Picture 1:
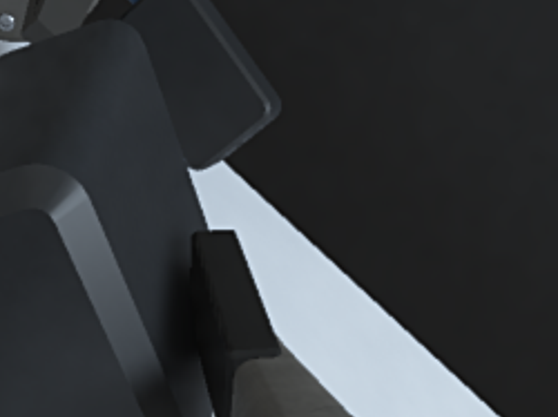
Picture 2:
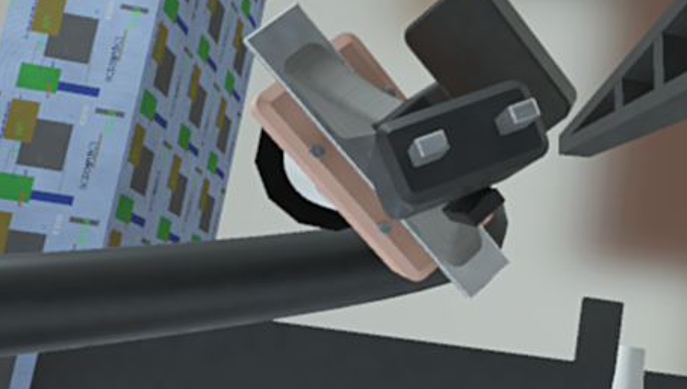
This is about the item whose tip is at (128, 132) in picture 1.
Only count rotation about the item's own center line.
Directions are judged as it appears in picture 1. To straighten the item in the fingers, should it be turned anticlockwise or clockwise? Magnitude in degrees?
clockwise, 19 deg
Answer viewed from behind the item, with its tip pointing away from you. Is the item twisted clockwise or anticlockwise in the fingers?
anticlockwise
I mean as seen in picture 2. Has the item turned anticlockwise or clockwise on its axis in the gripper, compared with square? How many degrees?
clockwise, 19 deg
